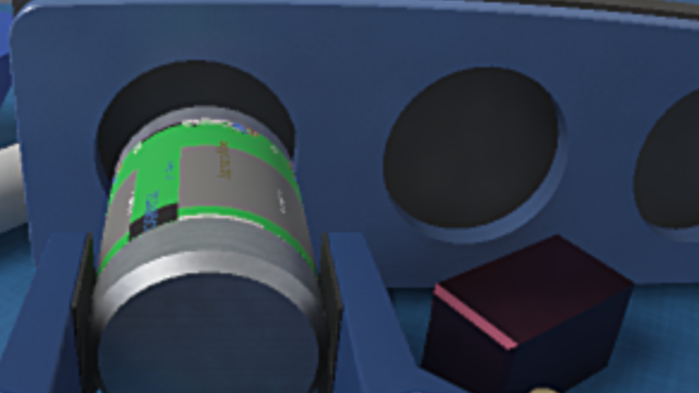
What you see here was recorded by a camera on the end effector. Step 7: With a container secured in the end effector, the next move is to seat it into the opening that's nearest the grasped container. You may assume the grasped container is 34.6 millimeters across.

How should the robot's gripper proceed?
It's lined up and straight, so guide it straight in.

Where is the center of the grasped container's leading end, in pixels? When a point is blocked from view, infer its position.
[204, 186]

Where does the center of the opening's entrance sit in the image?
[196, 156]

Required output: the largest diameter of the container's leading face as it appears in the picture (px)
159

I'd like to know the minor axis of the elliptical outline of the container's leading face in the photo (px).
140

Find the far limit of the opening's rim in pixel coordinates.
[195, 243]

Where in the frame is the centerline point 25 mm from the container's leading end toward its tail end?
[206, 258]

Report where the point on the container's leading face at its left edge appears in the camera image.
[125, 185]

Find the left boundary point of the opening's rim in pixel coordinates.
[94, 155]

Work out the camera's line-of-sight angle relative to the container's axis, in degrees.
28

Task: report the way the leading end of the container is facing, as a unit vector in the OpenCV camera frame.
[-0.01, -0.52, 0.85]

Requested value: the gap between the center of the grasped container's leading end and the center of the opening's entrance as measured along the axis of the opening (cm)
1.5

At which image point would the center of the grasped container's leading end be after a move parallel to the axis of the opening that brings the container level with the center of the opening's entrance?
[205, 152]
